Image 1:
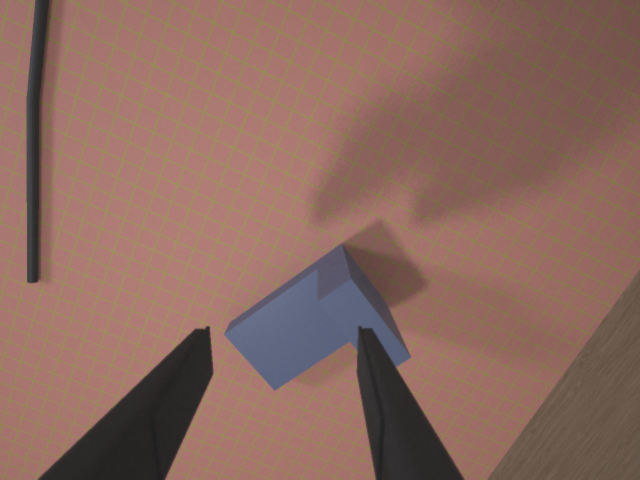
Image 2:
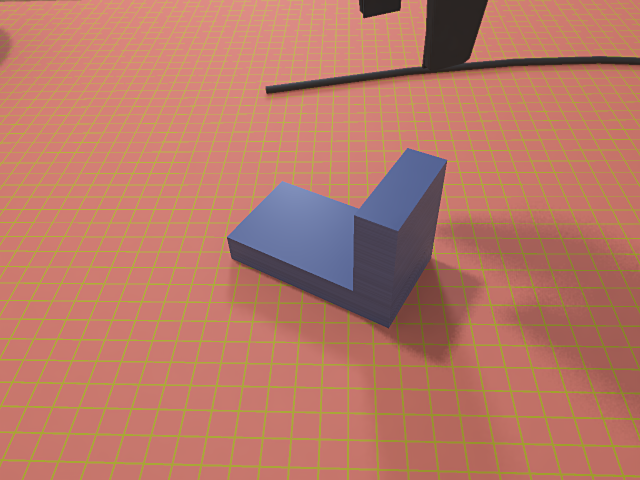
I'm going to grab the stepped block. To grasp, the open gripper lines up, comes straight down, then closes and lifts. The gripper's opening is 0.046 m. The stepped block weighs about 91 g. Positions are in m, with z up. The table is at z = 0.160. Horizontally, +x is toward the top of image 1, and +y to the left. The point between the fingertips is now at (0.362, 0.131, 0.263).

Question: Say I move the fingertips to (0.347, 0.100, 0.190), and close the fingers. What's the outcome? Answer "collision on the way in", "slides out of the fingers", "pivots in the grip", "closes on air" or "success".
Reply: success
